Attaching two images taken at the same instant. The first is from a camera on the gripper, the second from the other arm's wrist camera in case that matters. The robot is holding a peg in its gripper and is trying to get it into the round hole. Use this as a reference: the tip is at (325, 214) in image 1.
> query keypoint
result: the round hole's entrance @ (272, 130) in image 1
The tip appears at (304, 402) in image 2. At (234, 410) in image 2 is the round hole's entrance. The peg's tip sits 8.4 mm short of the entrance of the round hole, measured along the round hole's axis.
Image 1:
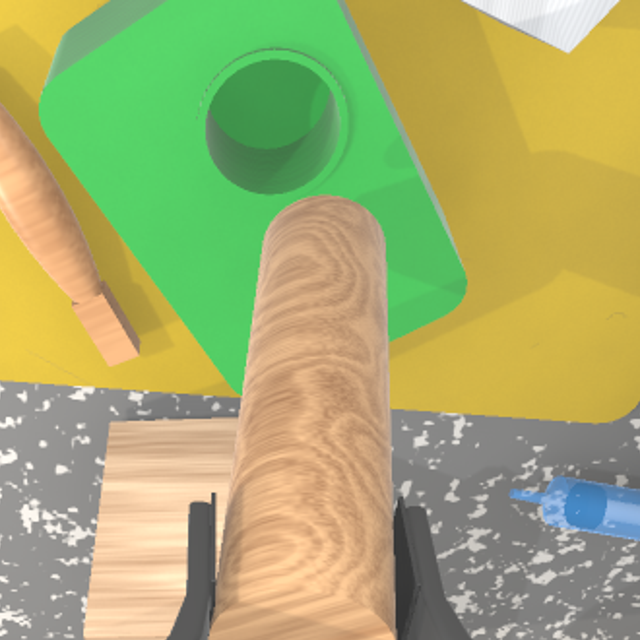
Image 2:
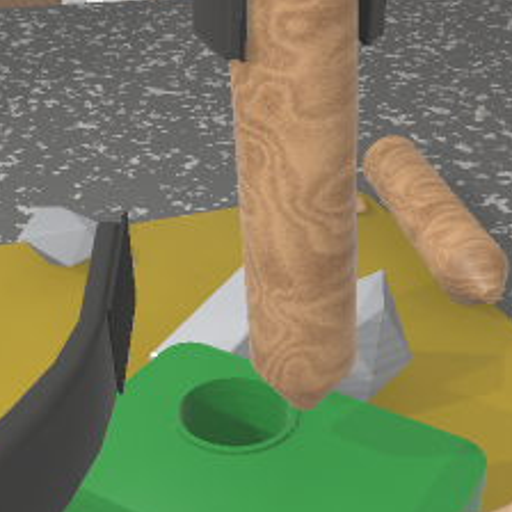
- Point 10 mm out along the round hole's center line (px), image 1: (274, 151)
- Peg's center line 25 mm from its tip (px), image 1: (321, 281)
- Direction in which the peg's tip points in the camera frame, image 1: [0.11, -0.73, 0.67]
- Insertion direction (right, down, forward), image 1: [0.00, -0.70, 0.71]
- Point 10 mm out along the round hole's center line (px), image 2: (235, 377)
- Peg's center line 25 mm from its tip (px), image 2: (301, 318)
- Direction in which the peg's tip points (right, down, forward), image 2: [0.03, 0.83, 0.56]
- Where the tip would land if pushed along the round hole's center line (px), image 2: (303, 430)
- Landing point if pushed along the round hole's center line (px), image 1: (322, 196)

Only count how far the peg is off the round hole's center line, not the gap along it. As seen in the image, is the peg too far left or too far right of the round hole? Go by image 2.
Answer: Too far right

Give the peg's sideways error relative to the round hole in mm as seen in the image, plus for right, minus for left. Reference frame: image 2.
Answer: +17 mm

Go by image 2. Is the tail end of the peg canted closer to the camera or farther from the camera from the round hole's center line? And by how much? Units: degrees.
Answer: 5° closer

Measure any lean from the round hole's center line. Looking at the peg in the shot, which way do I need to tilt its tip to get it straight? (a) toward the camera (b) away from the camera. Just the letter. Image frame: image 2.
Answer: a

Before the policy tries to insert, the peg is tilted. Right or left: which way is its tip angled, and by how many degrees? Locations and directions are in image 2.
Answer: Right, 4 degrees

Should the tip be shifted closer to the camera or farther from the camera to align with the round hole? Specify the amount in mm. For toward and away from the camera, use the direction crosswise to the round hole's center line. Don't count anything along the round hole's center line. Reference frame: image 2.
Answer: 7 mm farther
